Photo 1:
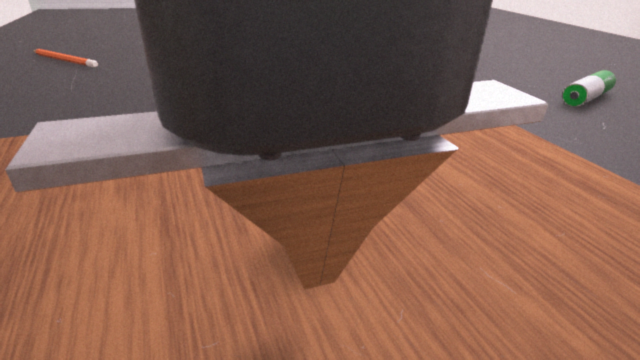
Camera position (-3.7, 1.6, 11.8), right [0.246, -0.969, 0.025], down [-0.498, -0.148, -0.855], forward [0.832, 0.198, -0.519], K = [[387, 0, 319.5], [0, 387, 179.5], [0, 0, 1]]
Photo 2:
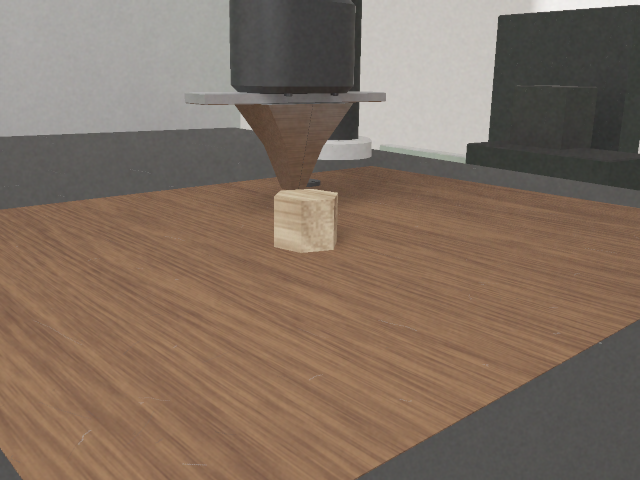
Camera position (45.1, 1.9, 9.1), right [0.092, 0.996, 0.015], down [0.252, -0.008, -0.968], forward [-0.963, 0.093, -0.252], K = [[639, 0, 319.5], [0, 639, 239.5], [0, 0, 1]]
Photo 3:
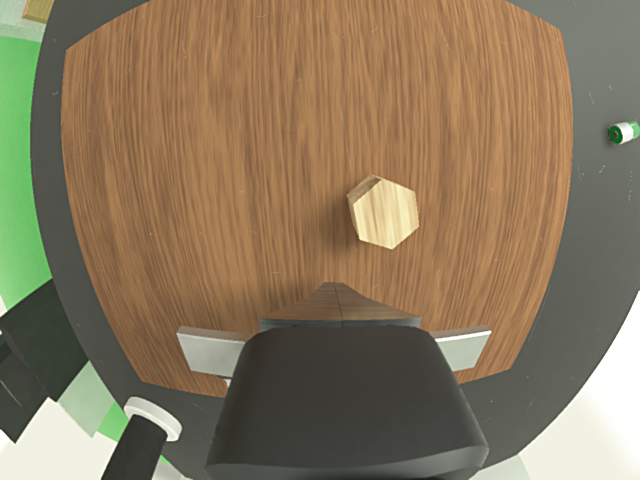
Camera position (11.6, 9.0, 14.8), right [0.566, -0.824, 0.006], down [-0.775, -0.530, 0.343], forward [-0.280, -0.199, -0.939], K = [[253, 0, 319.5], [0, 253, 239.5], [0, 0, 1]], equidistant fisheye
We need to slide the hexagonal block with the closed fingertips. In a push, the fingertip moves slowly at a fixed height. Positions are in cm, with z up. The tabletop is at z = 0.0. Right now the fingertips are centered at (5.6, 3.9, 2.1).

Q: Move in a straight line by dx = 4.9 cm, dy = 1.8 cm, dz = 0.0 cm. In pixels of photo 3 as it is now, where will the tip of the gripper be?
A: (359, 205)

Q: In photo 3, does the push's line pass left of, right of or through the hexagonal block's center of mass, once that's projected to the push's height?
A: Left of it

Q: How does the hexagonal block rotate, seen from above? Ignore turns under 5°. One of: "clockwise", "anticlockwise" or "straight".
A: clockwise

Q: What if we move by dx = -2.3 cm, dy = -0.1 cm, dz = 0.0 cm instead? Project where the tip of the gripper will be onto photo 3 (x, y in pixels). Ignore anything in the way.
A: (313, 316)

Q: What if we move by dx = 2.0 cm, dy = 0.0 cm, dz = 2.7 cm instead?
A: (361, 289)
